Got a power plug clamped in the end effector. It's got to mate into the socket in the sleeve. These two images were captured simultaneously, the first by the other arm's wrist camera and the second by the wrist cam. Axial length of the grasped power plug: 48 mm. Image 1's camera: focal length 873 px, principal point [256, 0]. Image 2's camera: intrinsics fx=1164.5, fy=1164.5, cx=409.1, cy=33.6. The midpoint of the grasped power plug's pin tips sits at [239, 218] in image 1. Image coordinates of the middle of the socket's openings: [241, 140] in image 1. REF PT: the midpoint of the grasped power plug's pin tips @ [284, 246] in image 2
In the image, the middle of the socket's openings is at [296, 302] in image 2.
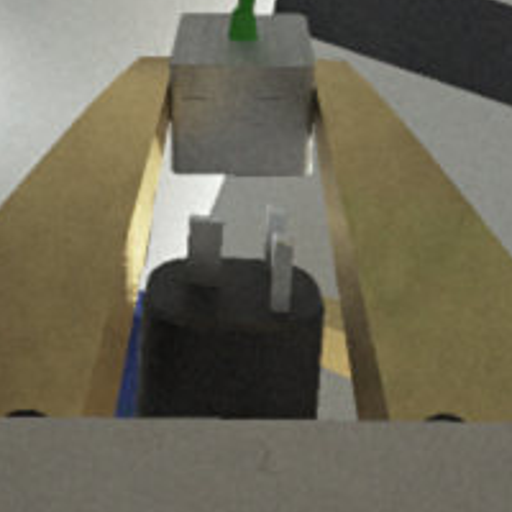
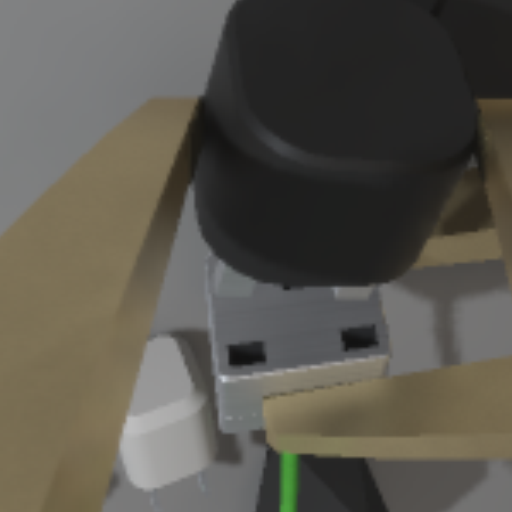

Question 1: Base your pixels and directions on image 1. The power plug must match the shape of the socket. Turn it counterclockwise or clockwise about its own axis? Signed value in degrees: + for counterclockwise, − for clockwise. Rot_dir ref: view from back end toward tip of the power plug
+1
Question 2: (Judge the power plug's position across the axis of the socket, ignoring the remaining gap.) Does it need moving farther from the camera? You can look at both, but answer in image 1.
No.
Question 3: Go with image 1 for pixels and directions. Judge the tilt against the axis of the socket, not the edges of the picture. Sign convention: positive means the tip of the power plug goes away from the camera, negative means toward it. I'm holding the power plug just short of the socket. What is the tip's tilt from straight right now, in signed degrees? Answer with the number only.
13
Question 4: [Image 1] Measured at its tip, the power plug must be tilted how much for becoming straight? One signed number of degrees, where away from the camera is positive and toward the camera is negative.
-13°
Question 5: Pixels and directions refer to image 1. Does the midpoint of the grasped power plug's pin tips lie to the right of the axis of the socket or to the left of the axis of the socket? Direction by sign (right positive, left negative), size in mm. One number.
0
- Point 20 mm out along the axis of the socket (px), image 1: [239, 221]
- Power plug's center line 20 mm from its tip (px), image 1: [233, 303]
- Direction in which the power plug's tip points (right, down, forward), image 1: [0.07, -1.00, -0.06]
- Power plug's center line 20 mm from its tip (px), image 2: [311, 178]
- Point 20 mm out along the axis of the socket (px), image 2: [299, 248]
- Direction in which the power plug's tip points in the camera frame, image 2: [-0.31, 0.71, 0.63]
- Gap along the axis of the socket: 21 mm
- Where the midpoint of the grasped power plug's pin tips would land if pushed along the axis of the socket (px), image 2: [281, 303]
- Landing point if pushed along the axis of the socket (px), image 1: [240, 134]
